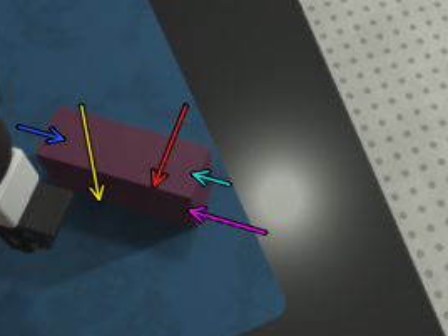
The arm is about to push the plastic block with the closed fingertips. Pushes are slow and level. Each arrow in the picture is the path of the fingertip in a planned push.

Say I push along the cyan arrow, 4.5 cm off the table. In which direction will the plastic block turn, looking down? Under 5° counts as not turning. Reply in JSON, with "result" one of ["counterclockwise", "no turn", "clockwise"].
{"result": "no turn"}
